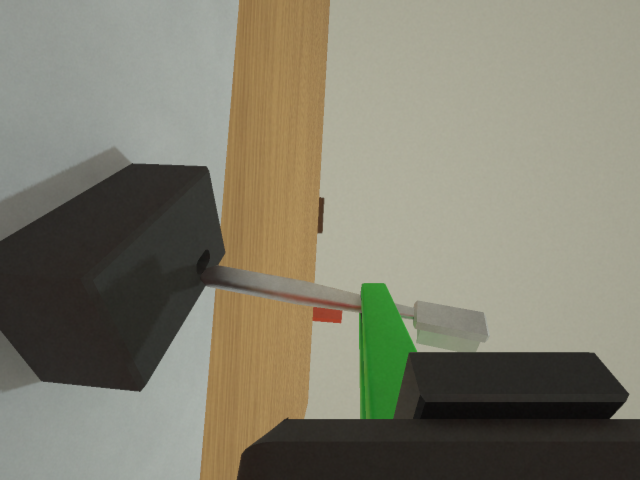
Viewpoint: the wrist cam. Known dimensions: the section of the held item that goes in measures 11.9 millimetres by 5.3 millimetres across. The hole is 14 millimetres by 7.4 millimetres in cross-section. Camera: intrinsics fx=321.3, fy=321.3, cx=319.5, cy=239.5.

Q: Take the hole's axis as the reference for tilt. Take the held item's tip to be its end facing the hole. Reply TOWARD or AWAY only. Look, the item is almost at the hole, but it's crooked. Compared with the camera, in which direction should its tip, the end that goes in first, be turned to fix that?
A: TOWARD
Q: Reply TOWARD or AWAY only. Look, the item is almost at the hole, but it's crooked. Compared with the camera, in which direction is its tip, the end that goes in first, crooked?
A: AWAY
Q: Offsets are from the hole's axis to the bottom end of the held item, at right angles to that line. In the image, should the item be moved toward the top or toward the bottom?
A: Top
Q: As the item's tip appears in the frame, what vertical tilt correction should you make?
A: Tip tilted down
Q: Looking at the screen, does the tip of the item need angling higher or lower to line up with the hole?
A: Lower
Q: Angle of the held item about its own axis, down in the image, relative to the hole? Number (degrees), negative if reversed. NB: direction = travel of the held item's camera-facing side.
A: 2
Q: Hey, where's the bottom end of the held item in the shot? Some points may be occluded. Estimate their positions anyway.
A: [204, 274]
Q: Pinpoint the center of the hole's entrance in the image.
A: [203, 261]
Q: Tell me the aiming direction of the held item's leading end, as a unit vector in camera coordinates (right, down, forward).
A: [-0.97, -0.15, 0.22]
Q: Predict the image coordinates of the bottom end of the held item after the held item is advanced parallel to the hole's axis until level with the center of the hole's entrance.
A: [203, 274]
